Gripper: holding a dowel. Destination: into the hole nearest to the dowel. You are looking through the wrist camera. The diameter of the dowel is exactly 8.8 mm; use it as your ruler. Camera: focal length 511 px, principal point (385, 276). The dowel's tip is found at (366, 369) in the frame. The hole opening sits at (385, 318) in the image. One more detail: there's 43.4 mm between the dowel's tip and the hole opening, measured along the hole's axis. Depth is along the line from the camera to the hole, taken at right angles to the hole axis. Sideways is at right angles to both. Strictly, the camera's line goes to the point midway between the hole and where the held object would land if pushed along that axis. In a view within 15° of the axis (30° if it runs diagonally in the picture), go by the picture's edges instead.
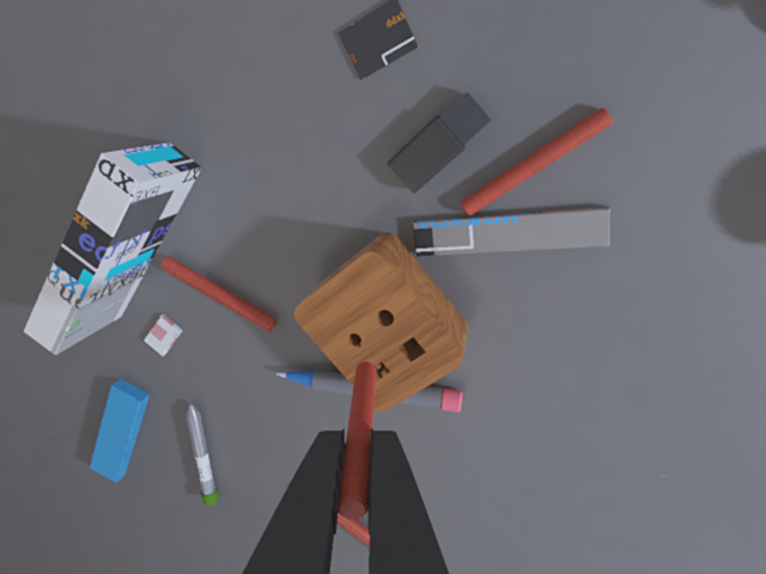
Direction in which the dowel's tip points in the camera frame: [0.01, -0.34, 0.94]

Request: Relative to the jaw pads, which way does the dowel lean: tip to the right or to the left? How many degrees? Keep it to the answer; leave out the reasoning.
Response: 0.8° right

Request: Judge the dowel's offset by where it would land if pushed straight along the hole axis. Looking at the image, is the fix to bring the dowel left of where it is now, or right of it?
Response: The fix is to bring it left.

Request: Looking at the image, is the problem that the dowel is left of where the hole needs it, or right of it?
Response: It's right of it.

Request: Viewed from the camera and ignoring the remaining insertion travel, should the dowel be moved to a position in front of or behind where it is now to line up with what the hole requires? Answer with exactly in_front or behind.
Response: in_front

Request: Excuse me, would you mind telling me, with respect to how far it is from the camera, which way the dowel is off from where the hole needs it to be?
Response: Too far from the camera
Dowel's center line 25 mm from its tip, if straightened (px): (349, 403)
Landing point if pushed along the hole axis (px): (387, 326)

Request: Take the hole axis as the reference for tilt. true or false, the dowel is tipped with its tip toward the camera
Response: false
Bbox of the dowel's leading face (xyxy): [357, 362, 374, 377]
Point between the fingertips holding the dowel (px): (358, 439)
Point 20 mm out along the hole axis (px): (375, 335)

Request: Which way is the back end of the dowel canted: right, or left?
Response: It's canted right.

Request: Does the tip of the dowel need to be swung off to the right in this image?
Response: Yes.
